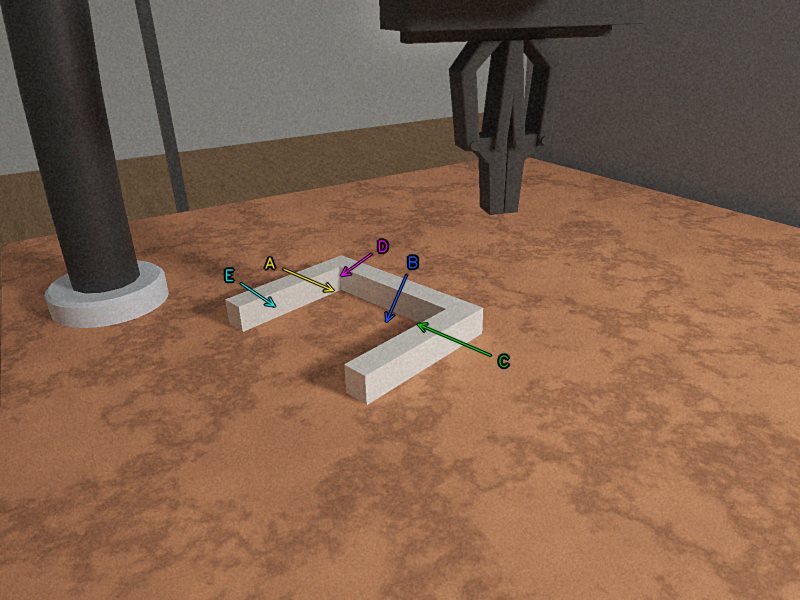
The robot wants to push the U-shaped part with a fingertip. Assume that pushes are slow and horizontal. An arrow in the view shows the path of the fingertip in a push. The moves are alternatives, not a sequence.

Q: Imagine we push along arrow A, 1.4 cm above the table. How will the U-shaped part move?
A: It slides along with almost no turn.

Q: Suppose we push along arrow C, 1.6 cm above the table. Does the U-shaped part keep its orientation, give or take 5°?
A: Yes.
